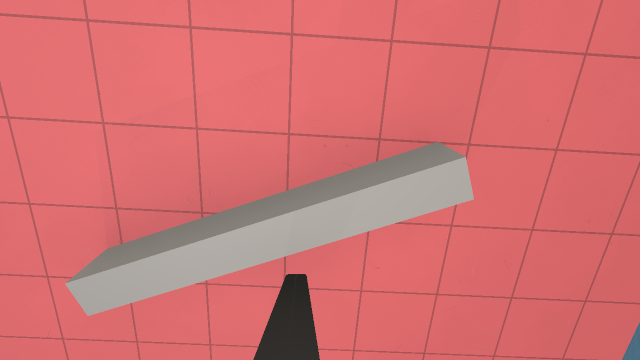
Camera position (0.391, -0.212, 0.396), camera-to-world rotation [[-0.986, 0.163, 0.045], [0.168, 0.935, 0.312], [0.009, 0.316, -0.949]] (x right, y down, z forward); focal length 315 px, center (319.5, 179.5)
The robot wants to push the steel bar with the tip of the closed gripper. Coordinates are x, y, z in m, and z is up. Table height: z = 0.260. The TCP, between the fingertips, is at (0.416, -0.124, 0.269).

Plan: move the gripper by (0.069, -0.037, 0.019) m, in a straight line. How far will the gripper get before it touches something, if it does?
About 0.031 m
